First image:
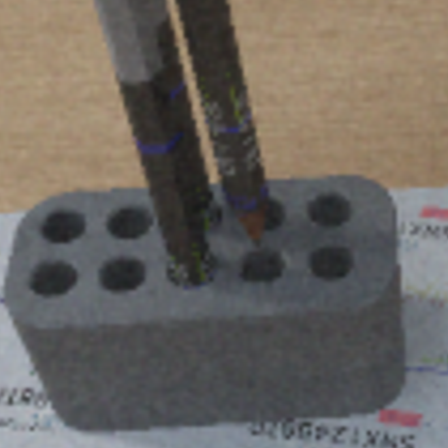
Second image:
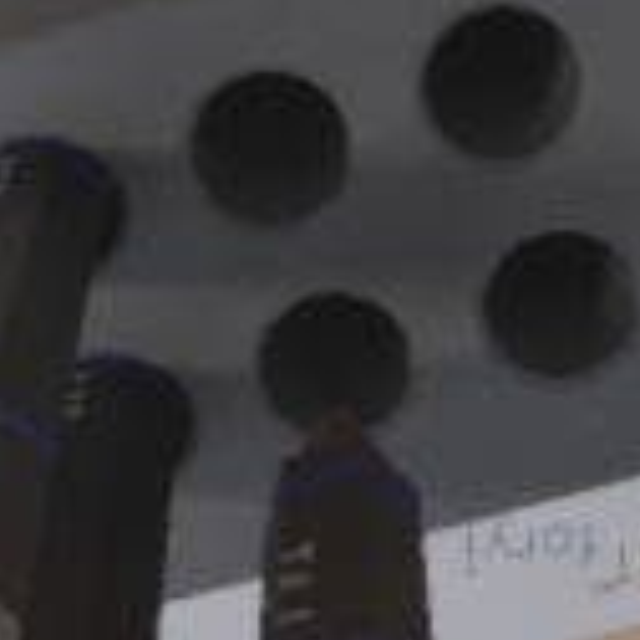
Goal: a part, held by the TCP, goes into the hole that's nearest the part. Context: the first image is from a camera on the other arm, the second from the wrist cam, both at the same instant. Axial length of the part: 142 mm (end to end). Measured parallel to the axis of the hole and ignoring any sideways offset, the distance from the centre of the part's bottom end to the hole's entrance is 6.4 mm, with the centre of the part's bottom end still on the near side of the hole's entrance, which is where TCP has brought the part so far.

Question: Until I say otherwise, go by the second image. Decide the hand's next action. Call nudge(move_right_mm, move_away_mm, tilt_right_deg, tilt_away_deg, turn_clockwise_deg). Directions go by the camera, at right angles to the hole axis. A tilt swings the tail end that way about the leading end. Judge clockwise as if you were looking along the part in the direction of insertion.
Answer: nudge(0.0, 0.0, 1, -1, 0)
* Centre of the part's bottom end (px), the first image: (258, 246)
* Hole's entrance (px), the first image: (262, 264)
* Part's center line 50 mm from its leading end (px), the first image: (218, 74)
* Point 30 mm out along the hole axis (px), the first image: (243, 170)
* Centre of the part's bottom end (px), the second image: (338, 407)
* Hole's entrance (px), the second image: (335, 369)
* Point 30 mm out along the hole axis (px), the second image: (348, 572)
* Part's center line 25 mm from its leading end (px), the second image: (343, 589)
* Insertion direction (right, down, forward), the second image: [-0.03, -0.40, 0.92]
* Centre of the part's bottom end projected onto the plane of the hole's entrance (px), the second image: (335, 369)
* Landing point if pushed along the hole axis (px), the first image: (262, 264)
